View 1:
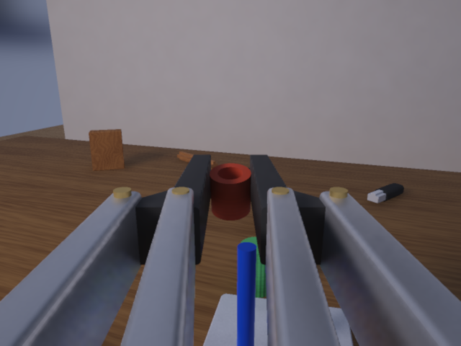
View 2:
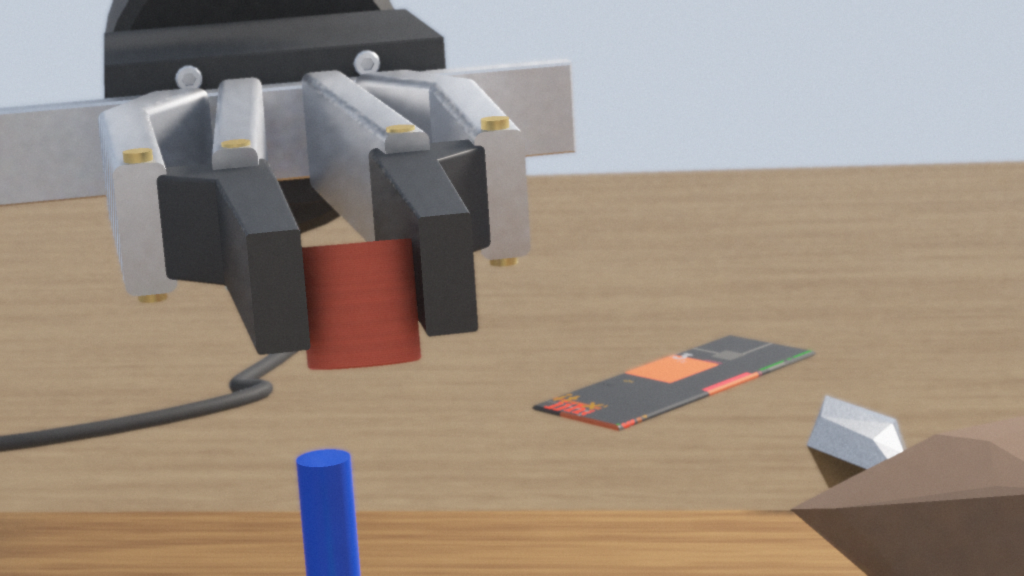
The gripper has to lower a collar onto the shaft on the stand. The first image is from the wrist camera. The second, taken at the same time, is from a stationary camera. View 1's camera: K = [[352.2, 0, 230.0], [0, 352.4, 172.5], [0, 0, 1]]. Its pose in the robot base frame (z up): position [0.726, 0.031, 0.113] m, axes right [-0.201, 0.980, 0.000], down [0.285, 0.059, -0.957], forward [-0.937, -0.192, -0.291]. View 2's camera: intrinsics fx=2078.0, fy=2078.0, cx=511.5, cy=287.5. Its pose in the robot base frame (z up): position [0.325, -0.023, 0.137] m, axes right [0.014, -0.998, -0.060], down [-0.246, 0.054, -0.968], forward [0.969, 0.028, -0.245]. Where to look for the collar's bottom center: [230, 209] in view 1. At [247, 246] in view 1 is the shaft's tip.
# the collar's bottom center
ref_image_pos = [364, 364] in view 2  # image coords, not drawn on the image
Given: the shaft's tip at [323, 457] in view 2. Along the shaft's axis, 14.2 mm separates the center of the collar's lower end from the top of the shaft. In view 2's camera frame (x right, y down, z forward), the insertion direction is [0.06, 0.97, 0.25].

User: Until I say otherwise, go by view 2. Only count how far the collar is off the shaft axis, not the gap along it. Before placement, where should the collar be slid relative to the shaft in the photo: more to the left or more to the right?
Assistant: It should be slid more to the left.
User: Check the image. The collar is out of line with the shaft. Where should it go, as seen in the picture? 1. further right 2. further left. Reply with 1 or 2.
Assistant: 2
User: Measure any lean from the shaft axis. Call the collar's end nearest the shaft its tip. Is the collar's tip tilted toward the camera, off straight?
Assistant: Yes.
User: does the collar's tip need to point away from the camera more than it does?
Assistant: yes
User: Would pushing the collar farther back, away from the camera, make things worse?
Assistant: No
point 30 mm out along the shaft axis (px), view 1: [248, 175]
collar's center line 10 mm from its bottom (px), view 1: [230, 188]
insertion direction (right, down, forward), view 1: [0.00, 0.96, 0.29]
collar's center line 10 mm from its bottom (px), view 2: [358, 291]
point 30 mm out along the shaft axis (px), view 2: [305, 249]
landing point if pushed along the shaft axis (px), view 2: [372, 462]
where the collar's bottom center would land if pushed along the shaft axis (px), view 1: [230, 241]
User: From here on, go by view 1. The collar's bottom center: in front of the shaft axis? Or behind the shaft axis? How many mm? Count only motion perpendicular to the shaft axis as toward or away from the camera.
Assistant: 4.4 mm behind
